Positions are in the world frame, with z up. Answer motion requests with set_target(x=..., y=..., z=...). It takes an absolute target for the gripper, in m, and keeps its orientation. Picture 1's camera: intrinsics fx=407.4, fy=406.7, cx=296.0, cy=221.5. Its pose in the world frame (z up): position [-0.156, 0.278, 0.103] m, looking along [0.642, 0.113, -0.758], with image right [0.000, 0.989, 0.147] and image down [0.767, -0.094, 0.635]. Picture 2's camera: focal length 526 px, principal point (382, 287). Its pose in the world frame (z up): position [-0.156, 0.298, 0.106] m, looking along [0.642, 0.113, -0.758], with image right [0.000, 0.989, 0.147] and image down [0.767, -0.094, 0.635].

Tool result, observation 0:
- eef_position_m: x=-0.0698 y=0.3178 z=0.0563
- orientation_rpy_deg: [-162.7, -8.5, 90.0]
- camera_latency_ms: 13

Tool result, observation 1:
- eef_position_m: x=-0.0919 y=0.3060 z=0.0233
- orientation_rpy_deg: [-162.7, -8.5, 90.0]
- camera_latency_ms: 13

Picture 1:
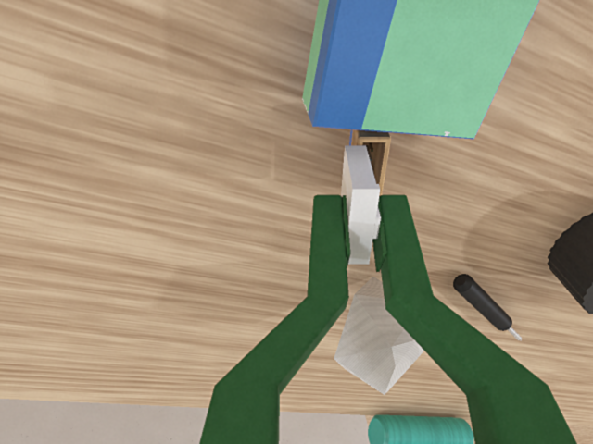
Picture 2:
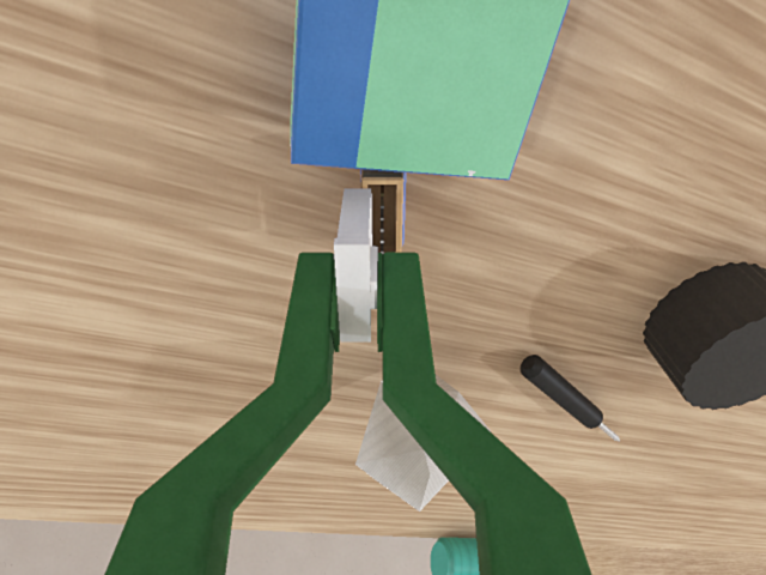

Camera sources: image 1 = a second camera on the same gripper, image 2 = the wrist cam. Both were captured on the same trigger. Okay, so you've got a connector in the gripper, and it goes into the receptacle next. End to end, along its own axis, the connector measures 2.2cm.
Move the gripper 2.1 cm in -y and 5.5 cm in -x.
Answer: set_target(x=-0.1469, y=0.2850, z=0.0233)
